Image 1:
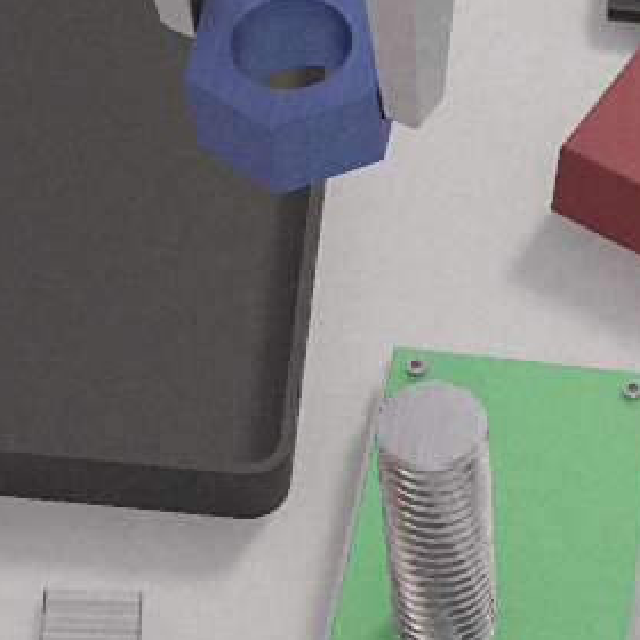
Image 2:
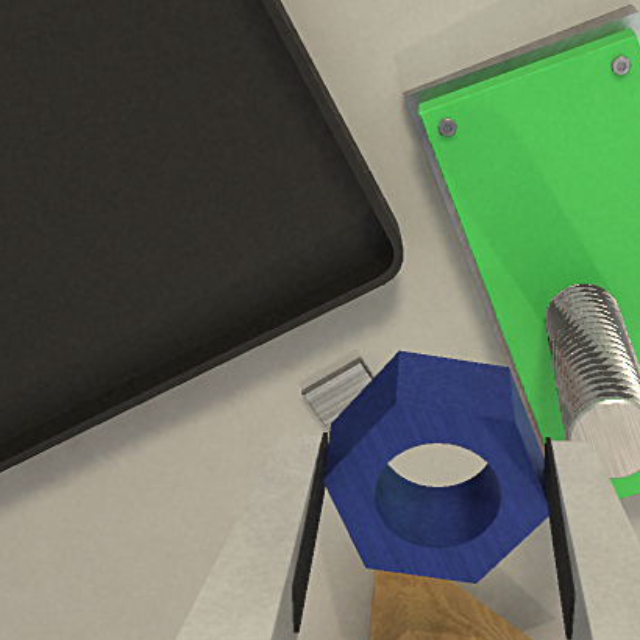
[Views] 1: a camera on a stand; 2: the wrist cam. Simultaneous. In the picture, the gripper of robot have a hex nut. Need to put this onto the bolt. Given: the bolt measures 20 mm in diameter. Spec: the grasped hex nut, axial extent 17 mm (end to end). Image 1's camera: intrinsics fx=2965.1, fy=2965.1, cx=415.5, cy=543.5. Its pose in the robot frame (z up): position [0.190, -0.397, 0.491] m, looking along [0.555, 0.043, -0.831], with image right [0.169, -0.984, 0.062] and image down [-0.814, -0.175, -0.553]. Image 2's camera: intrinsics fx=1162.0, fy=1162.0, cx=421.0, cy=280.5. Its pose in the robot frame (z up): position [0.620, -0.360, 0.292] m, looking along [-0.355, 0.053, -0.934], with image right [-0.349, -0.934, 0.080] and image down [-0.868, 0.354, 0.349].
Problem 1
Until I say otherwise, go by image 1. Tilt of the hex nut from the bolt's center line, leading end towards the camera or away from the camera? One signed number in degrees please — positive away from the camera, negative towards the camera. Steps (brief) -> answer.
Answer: If it were straight, the hex nut would be seen about 43° from end-on
It's seen about 41° from end-on
Its rear end leans 43 - 41 = 2° towards the camera, so its leading end points away from the camera
Answer: 2
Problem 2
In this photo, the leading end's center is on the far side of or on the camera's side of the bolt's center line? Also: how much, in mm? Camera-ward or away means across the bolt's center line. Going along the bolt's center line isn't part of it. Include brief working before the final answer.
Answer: Image 1: leading end at [300, 110], bolt at [430, 422]
Image 2: leading end at [437, 438], bolt at [613, 440]
Let g be the gap along the axis, d the offset away from image 1's camera, and s the offset to the right in image 1
s ≈ -17.2 mm
In image 1 it looks 54.1 mm out along the axis: 0.6 g + 0.8 d + 0.02 s = 54.1
In image 2 it looks -7.2 mm out along the axis: 0.52 g - 0.81 d - 0.28 s = -7.2
Solving: g = 38.2 mm, d = 39.4 mm
Answer: Far side, 39.4 mm
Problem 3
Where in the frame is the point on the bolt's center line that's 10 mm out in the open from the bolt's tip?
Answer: [428, 387]
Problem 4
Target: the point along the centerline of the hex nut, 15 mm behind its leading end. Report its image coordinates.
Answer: [292, 50]
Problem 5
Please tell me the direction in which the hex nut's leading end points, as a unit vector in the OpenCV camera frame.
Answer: [0.06, 0.53, 0.85]
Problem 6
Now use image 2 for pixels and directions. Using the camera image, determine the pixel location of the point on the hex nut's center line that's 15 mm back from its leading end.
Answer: [437, 489]
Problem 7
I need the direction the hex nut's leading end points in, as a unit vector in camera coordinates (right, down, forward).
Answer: [0.01, -0.43, 0.90]
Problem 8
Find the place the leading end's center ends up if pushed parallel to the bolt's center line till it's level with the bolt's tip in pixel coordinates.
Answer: [439, 341]
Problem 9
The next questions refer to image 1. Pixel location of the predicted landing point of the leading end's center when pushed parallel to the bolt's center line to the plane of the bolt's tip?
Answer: [316, 257]
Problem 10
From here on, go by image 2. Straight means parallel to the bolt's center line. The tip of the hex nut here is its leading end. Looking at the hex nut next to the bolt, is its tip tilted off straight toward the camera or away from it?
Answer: Its tip is tilted off toward the camera.
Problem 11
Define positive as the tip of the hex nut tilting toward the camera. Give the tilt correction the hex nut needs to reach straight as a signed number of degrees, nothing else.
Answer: -3
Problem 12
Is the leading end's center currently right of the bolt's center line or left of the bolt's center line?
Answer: Left
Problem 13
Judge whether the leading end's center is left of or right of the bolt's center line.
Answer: Left
